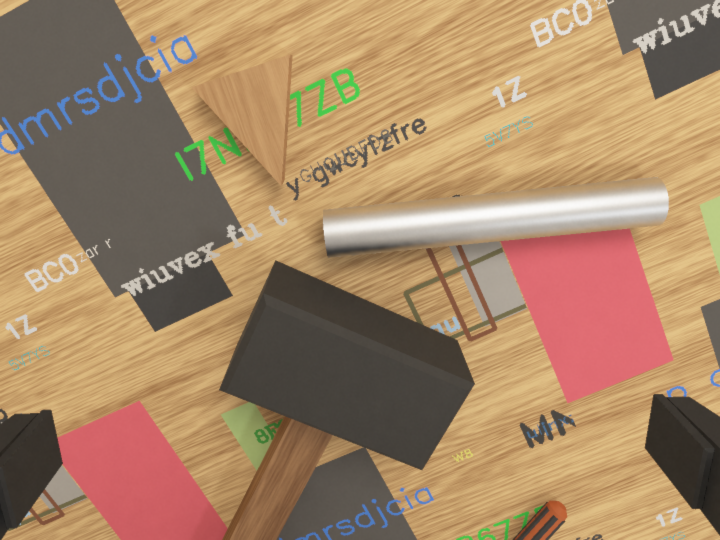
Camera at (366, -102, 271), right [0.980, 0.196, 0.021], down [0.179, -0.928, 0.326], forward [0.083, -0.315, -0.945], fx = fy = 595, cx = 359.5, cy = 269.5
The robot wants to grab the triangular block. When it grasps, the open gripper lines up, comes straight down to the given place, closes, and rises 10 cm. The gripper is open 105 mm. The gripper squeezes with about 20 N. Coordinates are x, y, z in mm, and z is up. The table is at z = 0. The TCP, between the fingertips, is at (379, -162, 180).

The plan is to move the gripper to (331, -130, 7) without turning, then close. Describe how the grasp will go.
It's held firmly, and lifts cleanly.

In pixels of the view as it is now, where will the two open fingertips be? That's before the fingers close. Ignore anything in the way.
(130, 116) and (375, 111)

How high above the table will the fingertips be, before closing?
7 mm

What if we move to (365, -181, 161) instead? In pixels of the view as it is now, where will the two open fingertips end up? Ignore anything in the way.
(26, 448) and (515, 435)
